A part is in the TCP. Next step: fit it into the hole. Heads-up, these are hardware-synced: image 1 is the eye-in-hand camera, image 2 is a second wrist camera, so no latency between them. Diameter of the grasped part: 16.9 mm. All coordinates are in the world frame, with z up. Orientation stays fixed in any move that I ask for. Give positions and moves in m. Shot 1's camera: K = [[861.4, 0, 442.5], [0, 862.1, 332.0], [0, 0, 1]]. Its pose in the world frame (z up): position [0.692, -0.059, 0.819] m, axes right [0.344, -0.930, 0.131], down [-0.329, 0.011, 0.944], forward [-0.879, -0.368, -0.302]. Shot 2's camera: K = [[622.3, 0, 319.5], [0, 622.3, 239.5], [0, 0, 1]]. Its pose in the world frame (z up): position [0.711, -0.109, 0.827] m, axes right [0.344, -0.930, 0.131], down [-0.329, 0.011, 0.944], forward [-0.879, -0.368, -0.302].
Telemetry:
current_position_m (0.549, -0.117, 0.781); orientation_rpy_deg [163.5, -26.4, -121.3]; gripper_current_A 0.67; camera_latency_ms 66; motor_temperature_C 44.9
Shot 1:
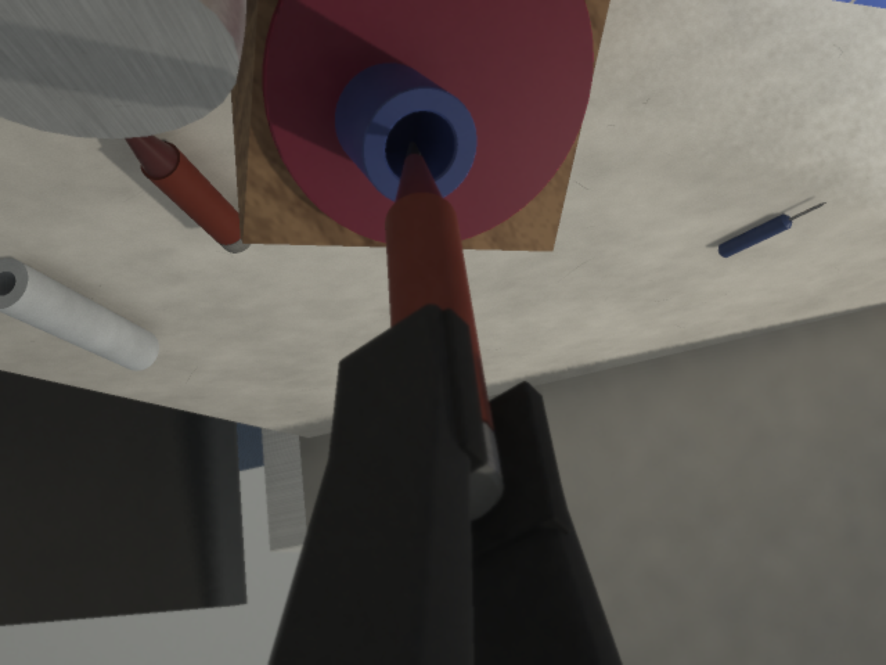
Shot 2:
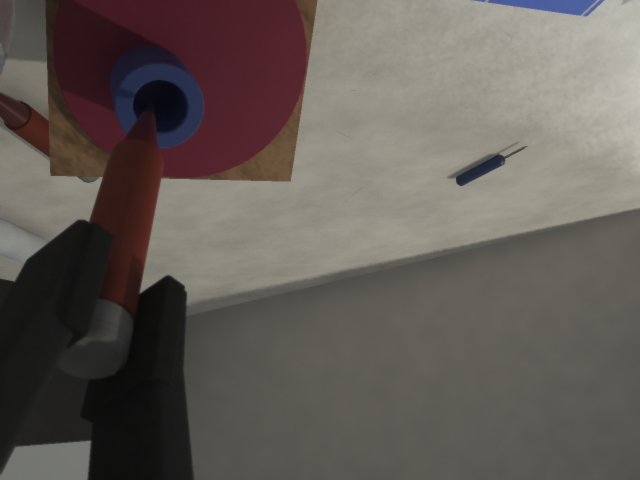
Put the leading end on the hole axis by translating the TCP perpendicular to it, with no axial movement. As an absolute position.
(0.548, -0.121, 0.782)
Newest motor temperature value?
44.9 C
